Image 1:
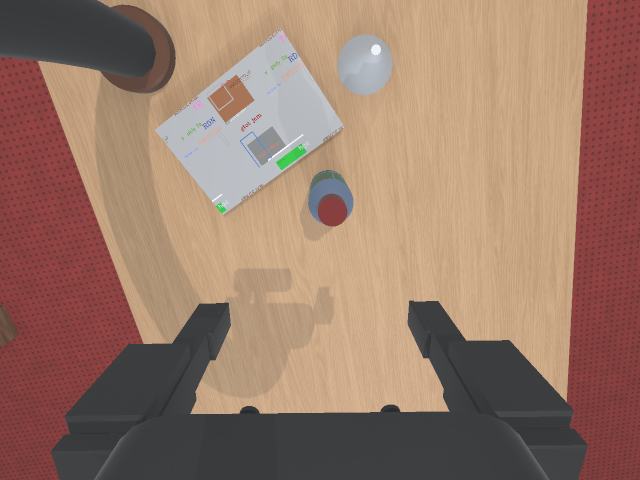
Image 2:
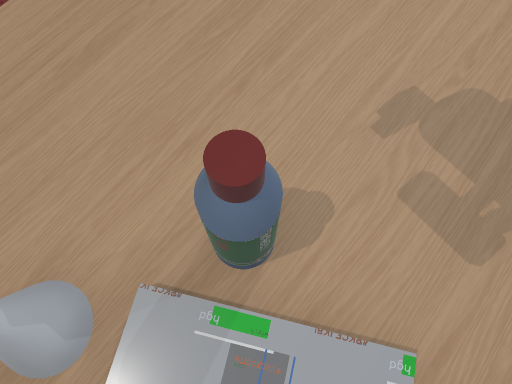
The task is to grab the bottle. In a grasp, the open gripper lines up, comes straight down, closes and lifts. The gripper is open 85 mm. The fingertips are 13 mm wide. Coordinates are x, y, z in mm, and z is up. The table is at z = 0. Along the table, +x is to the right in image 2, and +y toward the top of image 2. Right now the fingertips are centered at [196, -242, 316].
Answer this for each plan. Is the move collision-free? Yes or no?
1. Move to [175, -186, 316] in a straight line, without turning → Yes
